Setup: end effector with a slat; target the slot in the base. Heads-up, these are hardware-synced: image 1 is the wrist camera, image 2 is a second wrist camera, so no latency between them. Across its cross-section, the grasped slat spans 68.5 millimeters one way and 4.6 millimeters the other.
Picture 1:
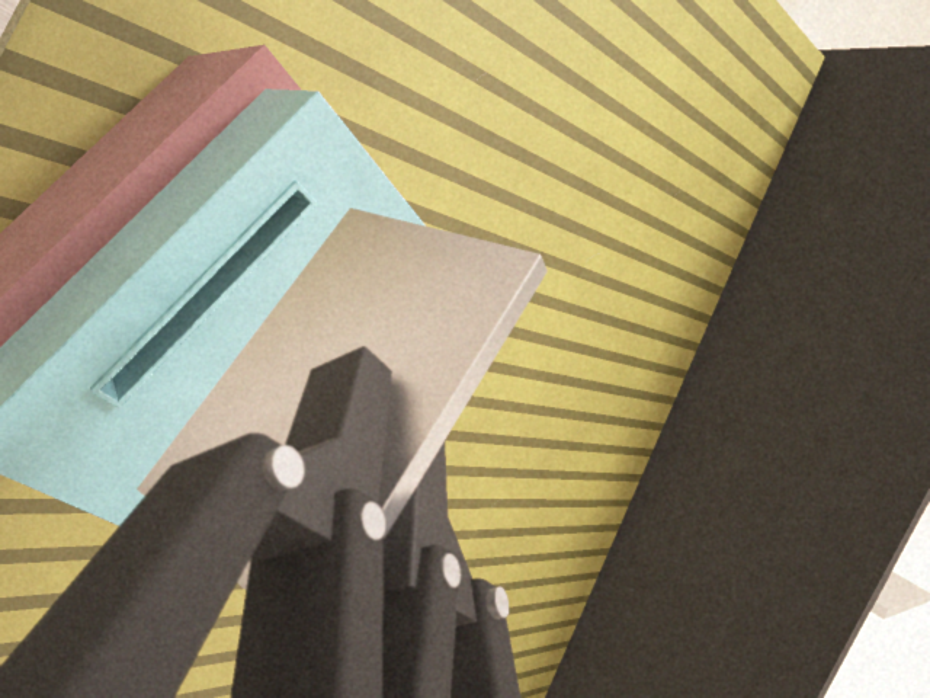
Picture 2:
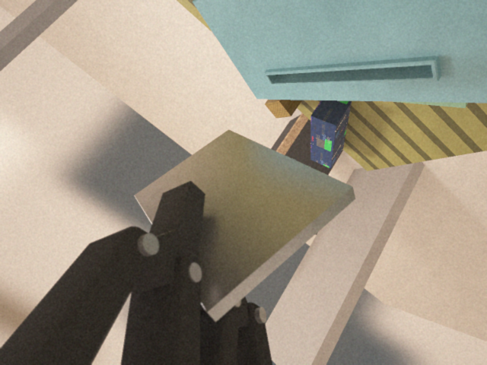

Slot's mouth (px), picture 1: [210, 293]
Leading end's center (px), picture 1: [258, 342]
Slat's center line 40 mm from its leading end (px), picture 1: [401, 413]
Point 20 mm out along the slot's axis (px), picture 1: [229, 317]
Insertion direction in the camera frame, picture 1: [-0.55, -0.34, 0.76]
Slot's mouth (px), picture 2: [333, 76]
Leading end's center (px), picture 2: [277, 155]
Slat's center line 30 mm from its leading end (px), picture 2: [210, 207]
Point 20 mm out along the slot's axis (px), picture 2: [308, 114]
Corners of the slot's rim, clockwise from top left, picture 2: [267, 75], [430, 65], [432, 78], [272, 83]
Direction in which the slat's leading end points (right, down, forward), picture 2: [0.77, -0.59, 0.24]
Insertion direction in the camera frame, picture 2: [0.55, -0.79, 0.27]
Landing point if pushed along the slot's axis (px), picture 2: [330, 77]
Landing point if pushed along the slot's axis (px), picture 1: [214, 288]
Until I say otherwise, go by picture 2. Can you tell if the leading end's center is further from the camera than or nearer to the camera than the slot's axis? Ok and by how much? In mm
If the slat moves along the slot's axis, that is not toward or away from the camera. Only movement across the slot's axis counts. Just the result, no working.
Further, 1 mm
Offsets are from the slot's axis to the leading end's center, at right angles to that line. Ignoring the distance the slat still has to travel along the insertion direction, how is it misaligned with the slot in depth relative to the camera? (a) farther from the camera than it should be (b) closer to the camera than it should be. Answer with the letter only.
a
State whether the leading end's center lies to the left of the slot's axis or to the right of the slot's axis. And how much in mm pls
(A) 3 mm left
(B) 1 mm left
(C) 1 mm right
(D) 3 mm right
B
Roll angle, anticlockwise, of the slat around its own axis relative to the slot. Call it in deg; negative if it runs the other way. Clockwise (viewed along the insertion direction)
0
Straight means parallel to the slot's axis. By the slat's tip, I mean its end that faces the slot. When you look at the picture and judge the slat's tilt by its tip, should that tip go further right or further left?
The tip should go further left.
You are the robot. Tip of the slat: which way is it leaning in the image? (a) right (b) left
a
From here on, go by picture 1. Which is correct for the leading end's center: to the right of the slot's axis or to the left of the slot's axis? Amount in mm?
Right, 1 mm
